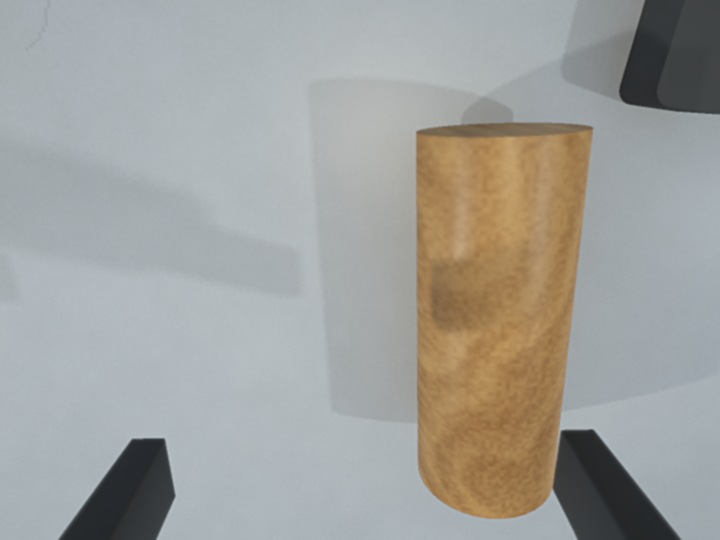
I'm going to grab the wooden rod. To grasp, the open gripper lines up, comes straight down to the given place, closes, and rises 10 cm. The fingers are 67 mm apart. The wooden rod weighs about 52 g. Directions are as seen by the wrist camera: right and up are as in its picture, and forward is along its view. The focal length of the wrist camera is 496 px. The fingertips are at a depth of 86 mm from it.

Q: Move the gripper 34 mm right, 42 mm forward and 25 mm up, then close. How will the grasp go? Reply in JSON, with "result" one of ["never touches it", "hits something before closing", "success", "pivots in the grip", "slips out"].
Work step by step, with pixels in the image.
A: Open fingertips: (366, 305) and (625, 300)
Their height above the table: 9 mm
Way in: clear.
The fingers overlap it by 27 mm from their tips.
Width at the pads: 35 mm
Once gripped, the pads press on it head-on.
Weight: about 52 g
Center of mass: (491, 318), 0 mm horizontally from the middle of where it's gripped
The pads can hold that.
Answer: {"result": "success"}

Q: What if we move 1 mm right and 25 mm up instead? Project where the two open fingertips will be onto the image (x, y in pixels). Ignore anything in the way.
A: (177, 326) and (562, 318)

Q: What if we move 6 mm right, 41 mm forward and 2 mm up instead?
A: (254, 394) and (515, 389)

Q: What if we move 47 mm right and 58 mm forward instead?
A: (407, 388) and (637, 383)

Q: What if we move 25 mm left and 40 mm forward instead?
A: (131, 406) and (395, 400)

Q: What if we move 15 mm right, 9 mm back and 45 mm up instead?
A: (246, 201) and (676, 193)

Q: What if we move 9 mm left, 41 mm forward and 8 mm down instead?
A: (198, 433) and (458, 428)
